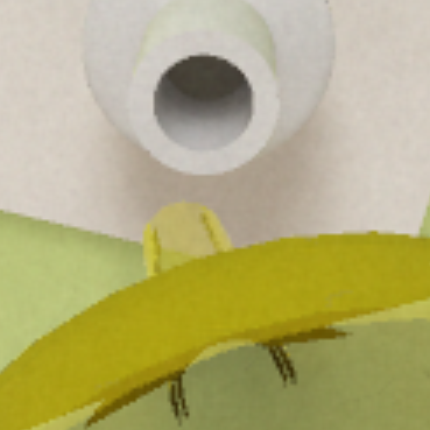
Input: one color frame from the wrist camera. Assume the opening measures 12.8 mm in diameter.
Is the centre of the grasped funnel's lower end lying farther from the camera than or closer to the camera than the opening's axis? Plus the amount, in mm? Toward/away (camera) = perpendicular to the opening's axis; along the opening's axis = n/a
Farther, 7.7 mm

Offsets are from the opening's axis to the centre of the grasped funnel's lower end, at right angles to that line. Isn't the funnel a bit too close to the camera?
No

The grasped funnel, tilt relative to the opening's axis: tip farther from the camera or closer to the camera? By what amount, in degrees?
Closer, 1°

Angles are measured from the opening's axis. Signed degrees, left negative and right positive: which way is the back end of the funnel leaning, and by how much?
+9°

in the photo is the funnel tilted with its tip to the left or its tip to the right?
left

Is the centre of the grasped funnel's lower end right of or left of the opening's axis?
Left

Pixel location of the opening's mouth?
(203, 103)

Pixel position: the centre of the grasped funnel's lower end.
(183, 240)

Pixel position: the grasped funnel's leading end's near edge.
(186, 201)

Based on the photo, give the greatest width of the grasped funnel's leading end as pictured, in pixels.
83 px

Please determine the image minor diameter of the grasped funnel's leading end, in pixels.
75 px

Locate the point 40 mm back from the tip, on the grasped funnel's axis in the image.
(244, 421)

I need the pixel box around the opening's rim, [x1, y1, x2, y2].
[153, 55, 253, 151]

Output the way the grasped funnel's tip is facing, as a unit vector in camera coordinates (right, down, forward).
[-0.24, -0.44, 0.86]

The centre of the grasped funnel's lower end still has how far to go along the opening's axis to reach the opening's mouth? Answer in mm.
28.1 mm

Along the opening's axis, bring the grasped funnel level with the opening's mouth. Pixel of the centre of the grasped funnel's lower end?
(191, 160)

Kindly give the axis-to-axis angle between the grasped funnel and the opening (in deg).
9°
